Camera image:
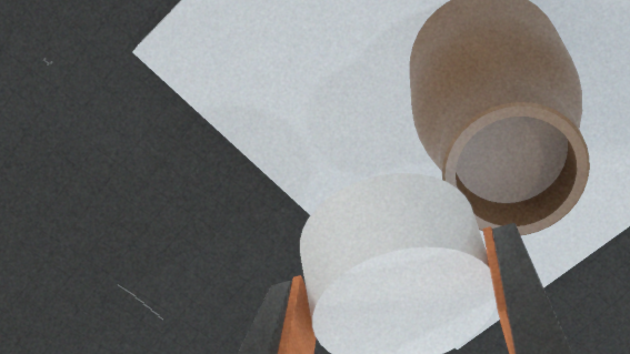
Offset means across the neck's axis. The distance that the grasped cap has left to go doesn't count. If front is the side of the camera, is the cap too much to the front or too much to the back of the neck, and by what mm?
Too much to the back, 4 mm.

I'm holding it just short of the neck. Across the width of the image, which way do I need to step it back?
To the right.

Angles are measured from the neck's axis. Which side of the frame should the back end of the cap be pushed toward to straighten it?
Left

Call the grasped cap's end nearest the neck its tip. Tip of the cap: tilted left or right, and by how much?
Left by 8°

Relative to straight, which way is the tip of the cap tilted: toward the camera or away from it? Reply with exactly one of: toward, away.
toward

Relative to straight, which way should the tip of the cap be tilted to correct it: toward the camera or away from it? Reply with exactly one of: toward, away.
away

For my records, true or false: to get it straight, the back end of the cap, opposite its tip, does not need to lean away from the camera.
True
